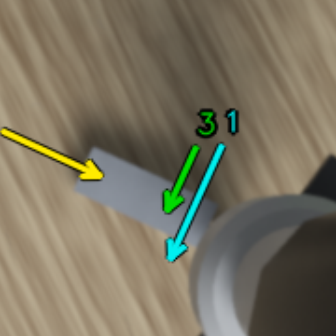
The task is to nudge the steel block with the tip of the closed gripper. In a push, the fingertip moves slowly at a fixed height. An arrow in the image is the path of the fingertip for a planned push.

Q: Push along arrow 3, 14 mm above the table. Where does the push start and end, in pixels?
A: From (195, 148) to (167, 209)

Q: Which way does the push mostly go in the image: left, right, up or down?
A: down

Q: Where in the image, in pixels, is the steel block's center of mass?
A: (144, 197)

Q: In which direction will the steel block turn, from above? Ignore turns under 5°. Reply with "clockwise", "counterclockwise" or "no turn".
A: clockwise
